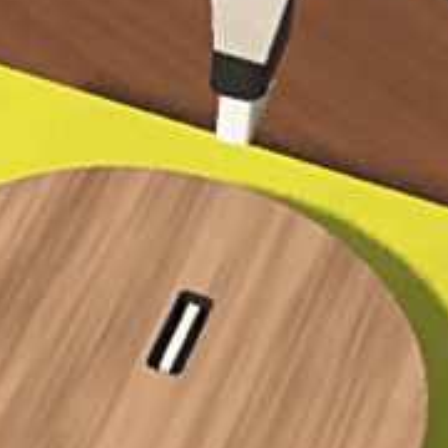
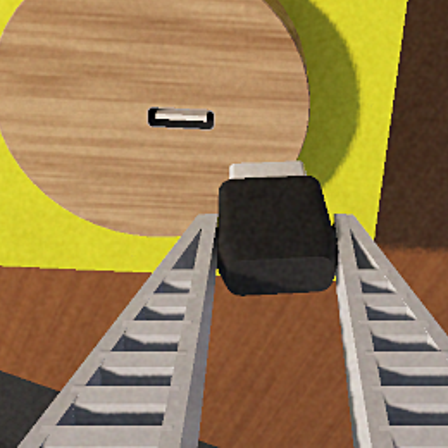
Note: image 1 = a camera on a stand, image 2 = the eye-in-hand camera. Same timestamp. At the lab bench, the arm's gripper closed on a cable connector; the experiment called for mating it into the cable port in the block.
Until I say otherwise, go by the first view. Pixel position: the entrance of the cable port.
(180,332)
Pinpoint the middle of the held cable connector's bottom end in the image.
(244,111)
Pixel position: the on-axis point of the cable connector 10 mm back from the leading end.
(249,69)
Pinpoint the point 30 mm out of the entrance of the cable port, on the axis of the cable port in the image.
(200,217)
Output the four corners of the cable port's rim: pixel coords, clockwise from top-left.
(181,288), (216,299), (179,377), (143,365)
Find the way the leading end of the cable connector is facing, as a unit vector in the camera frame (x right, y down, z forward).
[-0.07, 0.83, 0.55]
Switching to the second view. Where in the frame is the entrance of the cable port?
(180,118)
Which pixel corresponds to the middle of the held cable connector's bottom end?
(267,171)
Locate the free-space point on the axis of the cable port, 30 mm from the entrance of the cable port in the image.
(166,166)
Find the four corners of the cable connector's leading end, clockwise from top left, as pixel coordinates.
(230,163), (303,160), (303,179), (230,182)
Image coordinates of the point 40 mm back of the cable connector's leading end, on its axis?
(278,258)
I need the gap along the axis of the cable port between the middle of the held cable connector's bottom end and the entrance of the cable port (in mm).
31.5 mm
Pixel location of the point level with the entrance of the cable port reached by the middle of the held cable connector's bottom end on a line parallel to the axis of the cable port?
(268,120)
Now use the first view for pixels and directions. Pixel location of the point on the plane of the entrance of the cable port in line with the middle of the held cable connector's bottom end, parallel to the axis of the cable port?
(223,230)
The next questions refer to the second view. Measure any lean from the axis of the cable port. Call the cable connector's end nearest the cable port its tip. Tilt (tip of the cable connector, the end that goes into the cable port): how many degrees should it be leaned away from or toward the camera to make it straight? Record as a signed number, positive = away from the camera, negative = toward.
-4°
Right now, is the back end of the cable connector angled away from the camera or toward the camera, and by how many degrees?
Toward the camera, 4 degrees
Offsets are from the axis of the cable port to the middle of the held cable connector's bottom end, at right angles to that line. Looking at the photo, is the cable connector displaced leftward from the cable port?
No
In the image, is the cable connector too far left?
No
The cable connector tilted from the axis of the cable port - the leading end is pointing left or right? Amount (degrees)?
Left, 4°
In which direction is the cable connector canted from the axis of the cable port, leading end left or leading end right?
Left
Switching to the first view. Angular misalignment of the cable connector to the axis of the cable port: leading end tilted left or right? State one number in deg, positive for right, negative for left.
3
